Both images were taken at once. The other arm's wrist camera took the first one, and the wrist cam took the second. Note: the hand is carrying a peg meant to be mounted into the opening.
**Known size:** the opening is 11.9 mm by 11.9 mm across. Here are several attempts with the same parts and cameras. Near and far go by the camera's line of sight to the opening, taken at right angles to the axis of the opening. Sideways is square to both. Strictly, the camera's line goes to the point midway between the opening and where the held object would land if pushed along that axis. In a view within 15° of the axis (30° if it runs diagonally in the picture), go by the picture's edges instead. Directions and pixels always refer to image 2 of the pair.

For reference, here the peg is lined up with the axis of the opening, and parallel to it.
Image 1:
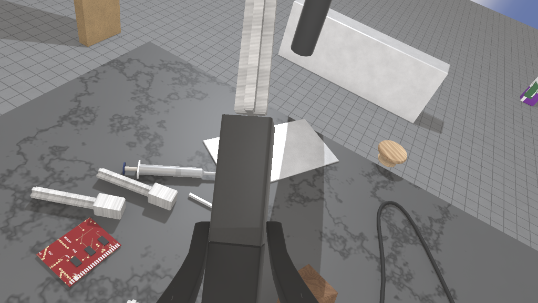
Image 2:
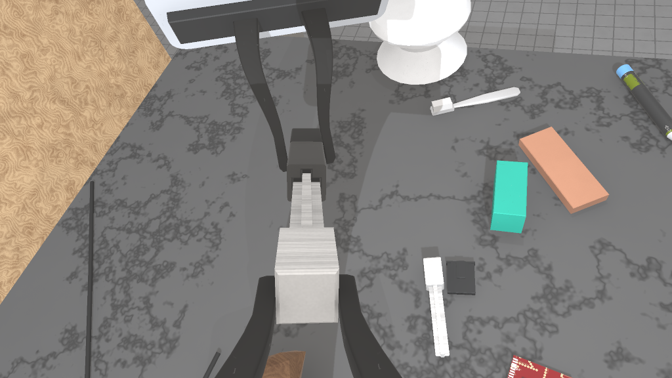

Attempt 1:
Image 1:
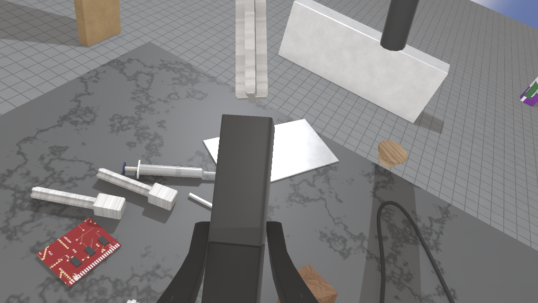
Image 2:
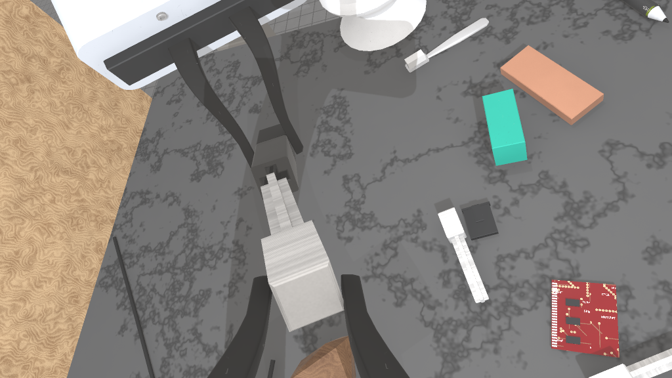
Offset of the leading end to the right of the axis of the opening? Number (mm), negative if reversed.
-0.2

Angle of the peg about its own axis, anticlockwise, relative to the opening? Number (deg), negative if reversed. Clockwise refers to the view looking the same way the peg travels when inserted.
0
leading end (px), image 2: [274, 185]
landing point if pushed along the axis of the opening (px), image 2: [274, 178]
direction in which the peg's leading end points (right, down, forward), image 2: [-0.23, -0.34, 0.91]

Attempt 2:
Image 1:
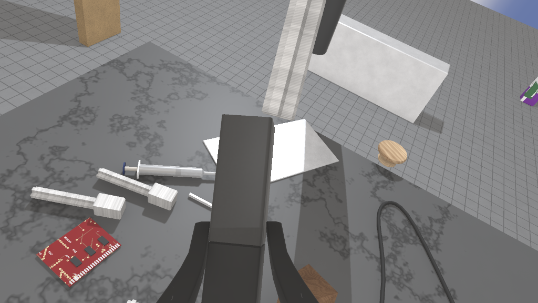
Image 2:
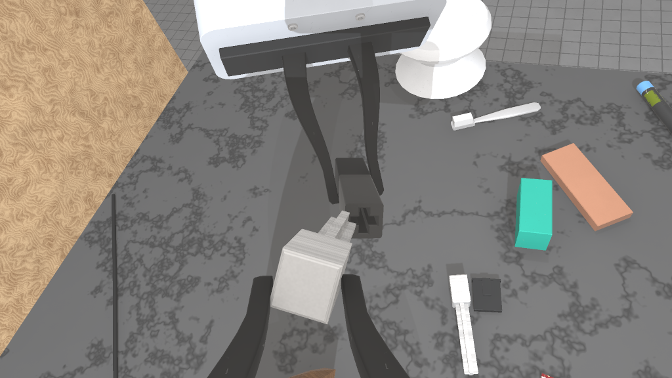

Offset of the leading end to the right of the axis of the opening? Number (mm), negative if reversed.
-9.1

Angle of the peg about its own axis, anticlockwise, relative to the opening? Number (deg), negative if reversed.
-13
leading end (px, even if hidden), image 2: [342, 223]
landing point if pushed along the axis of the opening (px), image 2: [342, 221]
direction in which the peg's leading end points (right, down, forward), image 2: [0.13, -0.11, 0.99]

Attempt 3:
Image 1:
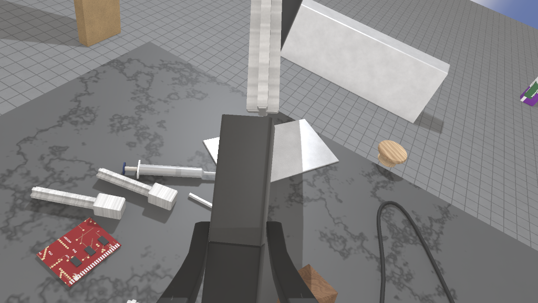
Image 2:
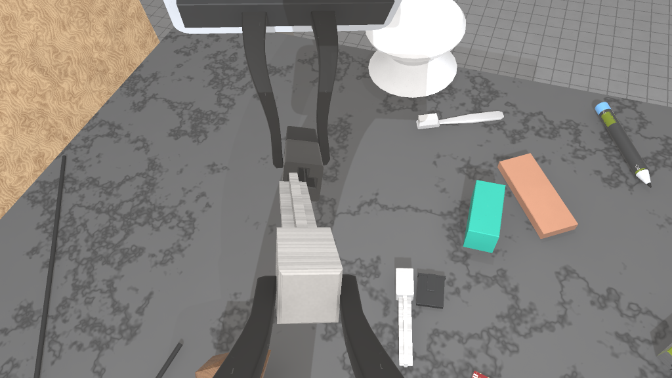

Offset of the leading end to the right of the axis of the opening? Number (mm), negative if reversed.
-4.1

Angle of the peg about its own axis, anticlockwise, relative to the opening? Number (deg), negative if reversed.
4
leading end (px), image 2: [292, 184]
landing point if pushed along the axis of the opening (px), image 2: [292, 181]
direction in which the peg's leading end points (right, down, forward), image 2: [-0.14, -0.34, 0.93]

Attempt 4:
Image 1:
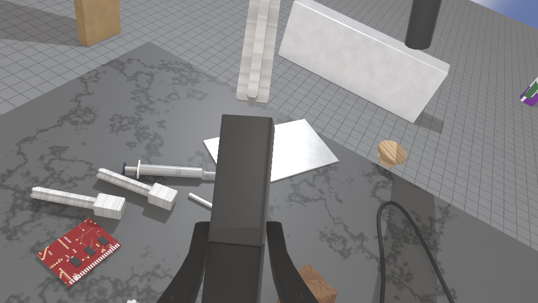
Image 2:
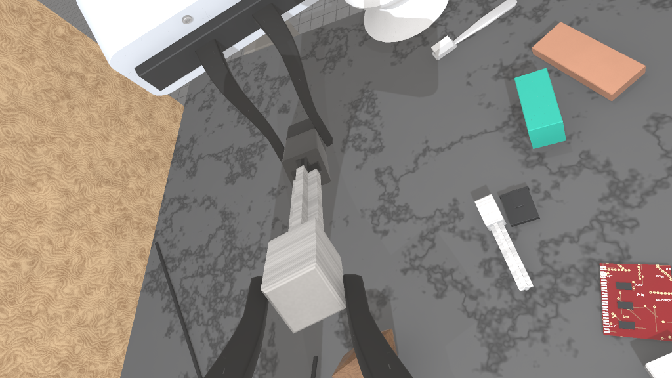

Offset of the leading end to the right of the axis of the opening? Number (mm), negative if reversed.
0.1

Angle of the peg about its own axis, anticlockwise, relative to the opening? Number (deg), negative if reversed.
8
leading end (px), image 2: [306, 177]
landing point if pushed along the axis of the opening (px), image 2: [306, 172]
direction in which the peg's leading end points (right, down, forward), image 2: [-0.05, -0.38, 0.92]

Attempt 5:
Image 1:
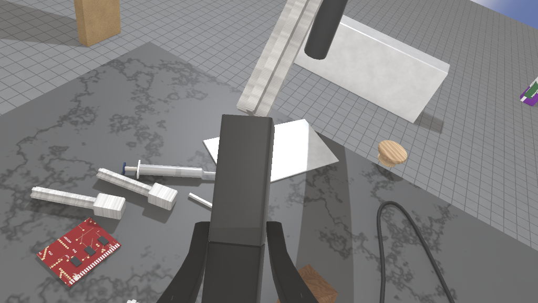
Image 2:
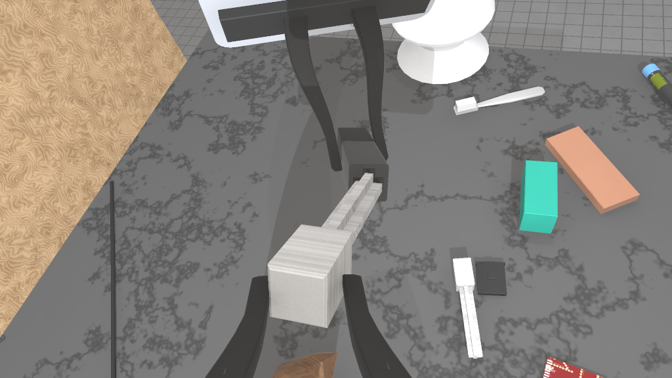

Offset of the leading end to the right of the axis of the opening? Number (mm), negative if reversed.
-0.1

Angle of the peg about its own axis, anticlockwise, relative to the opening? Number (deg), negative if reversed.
0
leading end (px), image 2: [369, 185]
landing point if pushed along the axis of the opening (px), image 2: [368, 183]
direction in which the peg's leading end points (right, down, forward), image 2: [0.28, -0.34, 0.90]
